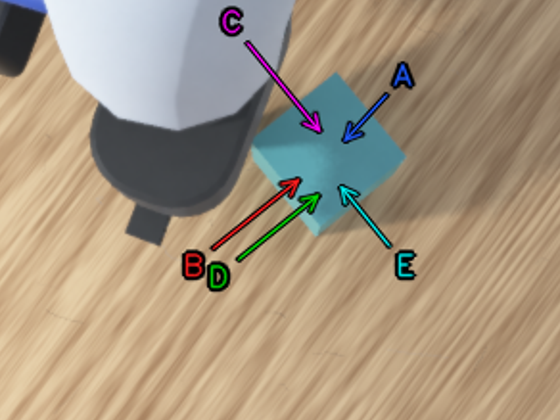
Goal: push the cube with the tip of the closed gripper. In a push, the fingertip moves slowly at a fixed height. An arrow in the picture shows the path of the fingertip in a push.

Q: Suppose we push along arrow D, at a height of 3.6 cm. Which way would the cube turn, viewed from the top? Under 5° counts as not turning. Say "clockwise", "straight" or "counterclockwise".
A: counterclockwise

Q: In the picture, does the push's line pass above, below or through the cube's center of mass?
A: Below it

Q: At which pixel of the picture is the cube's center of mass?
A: [325, 158]

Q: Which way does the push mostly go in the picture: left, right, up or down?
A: right

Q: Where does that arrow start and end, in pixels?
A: From [238, 259] to [317, 195]
